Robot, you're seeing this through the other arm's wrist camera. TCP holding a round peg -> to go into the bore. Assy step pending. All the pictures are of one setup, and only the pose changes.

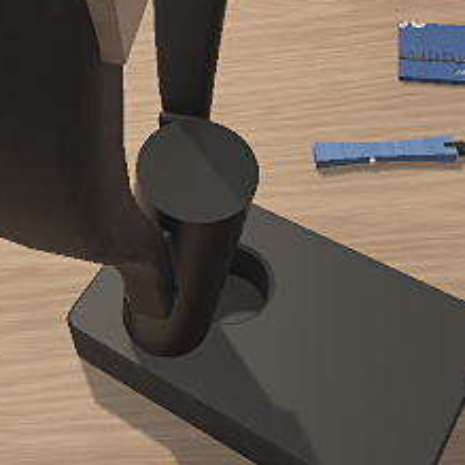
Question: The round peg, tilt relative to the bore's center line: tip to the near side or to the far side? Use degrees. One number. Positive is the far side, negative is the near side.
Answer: 4
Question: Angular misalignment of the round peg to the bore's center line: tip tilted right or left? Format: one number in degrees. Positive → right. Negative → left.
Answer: -7
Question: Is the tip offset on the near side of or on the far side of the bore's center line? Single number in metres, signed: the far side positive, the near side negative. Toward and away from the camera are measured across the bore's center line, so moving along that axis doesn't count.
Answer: -0.011
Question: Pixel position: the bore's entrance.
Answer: (226, 281)
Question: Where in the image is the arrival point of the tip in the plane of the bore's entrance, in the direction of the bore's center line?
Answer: (166, 321)

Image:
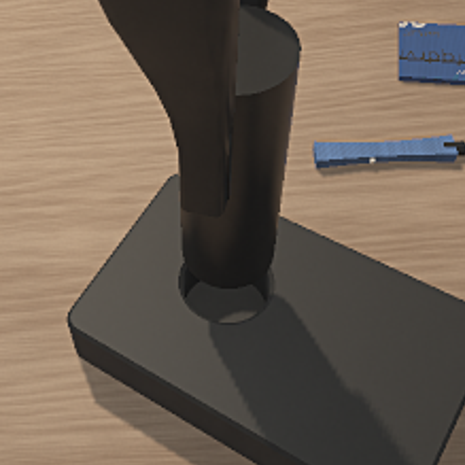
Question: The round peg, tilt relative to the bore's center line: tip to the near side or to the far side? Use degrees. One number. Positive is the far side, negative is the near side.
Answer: 0
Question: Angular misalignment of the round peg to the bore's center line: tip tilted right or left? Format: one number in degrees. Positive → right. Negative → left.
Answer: 0
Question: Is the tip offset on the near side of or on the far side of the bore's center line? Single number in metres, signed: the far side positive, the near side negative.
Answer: 0.000
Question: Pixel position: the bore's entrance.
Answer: (226, 281)
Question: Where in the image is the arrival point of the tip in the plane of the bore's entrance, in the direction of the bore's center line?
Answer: (226, 281)

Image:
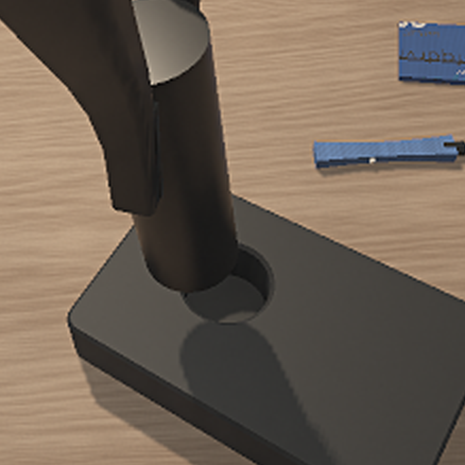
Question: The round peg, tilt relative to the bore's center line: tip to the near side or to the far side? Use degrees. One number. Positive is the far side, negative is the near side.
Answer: -1
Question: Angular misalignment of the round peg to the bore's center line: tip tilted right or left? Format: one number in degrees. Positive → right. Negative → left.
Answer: 6
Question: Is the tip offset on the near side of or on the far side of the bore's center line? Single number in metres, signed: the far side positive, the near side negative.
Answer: -0.004
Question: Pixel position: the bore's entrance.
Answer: (226, 281)
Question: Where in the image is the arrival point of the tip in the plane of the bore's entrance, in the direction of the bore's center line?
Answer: (192, 295)

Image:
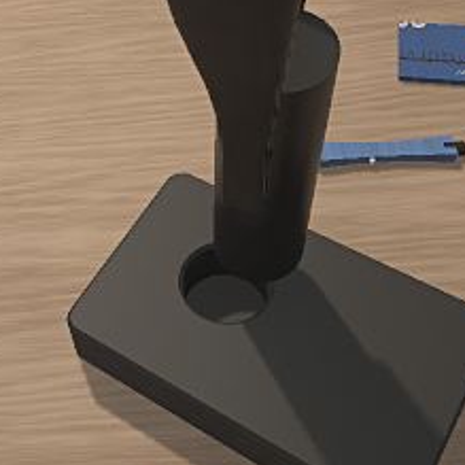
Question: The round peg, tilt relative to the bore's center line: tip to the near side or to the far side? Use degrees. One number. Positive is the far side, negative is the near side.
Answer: 0
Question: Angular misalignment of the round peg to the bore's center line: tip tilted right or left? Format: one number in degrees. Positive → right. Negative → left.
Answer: 0
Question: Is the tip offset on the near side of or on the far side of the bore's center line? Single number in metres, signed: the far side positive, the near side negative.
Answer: 0.005
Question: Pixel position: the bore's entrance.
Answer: (226, 281)
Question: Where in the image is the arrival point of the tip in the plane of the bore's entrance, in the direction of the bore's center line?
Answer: (255, 267)

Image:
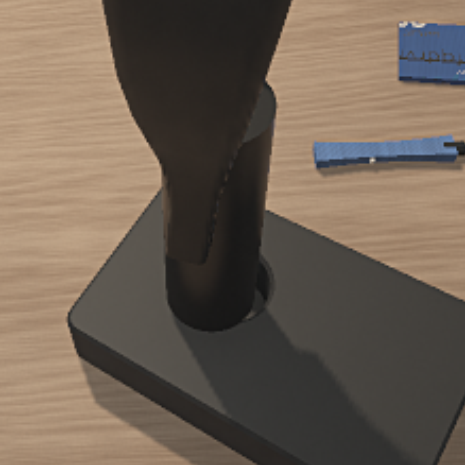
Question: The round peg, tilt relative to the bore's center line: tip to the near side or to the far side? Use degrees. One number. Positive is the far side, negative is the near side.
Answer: -4
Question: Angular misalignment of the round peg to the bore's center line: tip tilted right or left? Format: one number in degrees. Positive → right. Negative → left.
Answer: -1
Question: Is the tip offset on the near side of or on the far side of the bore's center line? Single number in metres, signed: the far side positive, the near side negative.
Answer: -0.005
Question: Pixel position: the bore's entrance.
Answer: (226, 281)
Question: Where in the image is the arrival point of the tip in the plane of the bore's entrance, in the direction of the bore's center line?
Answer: (210, 299)
